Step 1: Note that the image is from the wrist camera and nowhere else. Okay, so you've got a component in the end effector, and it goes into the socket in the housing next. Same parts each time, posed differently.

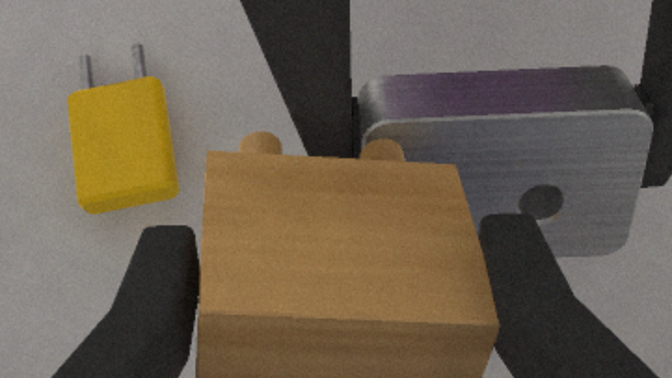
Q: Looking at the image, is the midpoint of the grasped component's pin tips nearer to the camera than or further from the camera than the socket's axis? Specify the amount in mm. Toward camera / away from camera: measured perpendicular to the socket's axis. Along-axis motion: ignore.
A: 20 mm nearer
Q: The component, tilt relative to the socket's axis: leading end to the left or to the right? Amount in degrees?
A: 3° left
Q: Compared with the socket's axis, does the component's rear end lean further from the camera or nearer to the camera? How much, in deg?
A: 3° further
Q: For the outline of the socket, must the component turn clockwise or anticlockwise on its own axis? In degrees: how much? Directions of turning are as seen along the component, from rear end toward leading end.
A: 10° anticlockwise
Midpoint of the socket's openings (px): (483, 207)

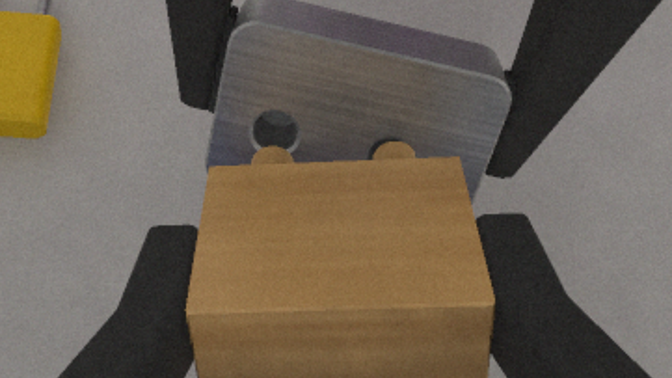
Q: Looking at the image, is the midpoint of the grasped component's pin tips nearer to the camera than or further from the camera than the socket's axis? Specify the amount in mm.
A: 0 mm
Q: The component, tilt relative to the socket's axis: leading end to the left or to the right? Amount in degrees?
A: 3° left
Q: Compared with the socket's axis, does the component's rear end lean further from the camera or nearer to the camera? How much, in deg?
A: 5° further
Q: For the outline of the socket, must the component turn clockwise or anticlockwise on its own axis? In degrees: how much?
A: 16° clockwise
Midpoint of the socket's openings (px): (332, 147)

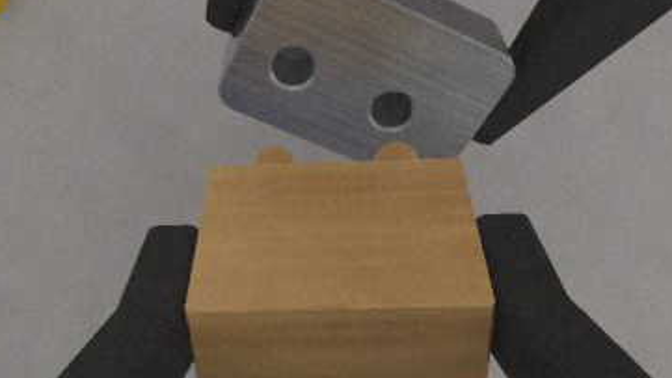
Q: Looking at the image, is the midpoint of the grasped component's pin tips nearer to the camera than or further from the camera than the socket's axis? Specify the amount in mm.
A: 3 mm further
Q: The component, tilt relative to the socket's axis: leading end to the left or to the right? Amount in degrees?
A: 0°
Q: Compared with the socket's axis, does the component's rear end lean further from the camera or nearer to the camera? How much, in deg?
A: 0°
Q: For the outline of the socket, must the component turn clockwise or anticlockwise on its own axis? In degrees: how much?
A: 29° clockwise
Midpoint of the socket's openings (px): (343, 90)

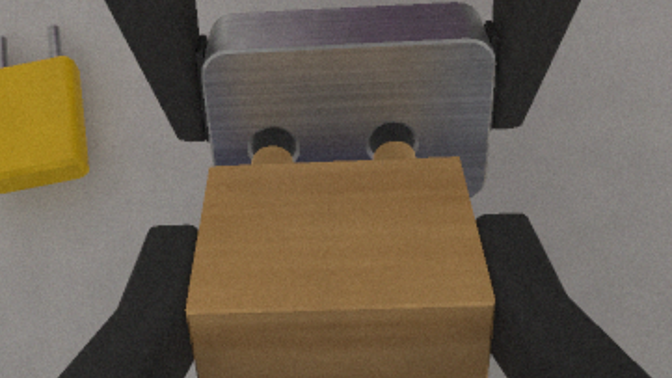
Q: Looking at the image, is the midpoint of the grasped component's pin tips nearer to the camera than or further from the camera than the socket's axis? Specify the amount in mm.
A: 0 mm
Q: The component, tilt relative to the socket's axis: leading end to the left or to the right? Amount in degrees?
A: 0°
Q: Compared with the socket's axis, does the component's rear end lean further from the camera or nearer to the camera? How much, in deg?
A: 0°
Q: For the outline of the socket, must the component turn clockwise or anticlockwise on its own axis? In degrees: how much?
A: 0°
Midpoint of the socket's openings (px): (332, 146)

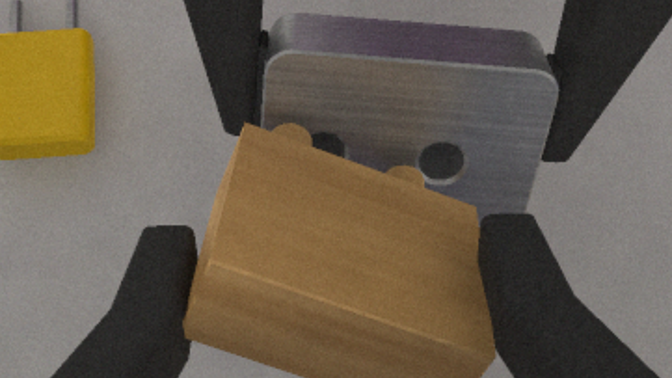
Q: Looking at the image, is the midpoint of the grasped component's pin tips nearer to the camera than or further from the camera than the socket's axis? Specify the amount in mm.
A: 2 mm nearer
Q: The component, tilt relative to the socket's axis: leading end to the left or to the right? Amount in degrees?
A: 3° right
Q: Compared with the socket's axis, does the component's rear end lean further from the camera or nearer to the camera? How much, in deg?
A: 0°
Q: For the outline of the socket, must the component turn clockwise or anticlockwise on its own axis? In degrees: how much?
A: 16° anticlockwise
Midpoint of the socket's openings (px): (382, 158)

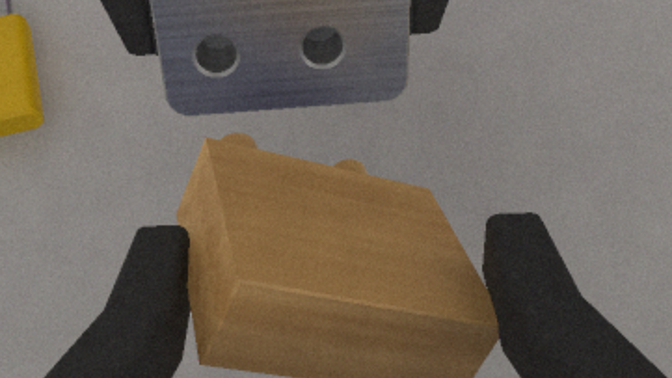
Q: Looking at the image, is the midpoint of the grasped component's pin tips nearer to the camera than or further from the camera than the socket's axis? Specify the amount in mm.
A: 7 mm further
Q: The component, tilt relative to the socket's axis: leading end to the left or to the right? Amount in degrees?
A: 9° left
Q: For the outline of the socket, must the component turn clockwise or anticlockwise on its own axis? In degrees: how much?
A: 25° anticlockwise
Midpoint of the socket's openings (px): (269, 52)

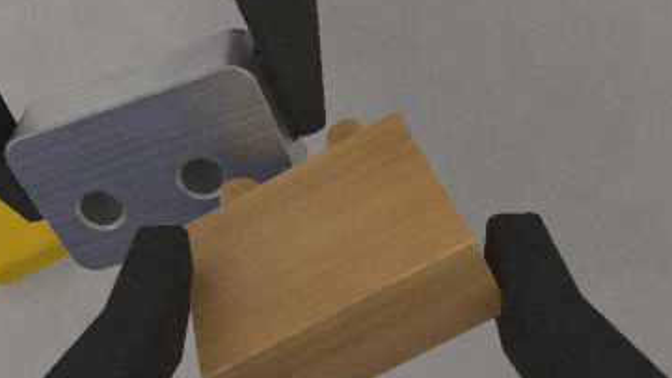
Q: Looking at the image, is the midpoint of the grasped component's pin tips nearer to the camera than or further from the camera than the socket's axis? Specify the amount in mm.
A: 16 mm nearer
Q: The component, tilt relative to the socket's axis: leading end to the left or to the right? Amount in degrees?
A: 12° left
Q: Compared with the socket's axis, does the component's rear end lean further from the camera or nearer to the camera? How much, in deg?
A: 3° nearer
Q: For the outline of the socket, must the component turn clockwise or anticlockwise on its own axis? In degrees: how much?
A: 6° clockwise
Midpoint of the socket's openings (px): (150, 195)

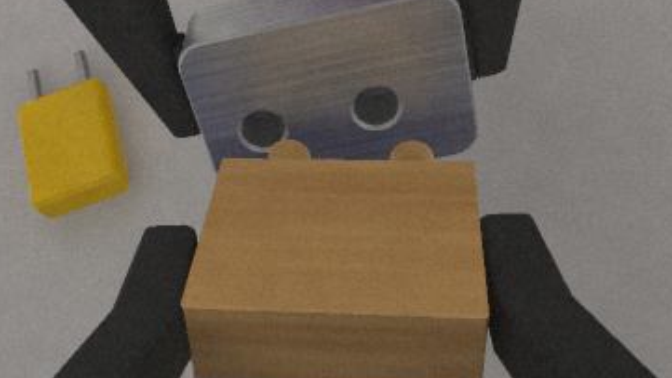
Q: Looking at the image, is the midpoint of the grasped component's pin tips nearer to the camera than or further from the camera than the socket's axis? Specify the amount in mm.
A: 2 mm further
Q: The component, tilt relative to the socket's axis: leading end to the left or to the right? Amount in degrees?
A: 5° right
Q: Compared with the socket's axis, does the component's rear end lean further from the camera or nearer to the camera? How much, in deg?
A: 1° further
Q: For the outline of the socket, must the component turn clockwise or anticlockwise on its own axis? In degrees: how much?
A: 10° anticlockwise
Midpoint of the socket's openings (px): (319, 119)
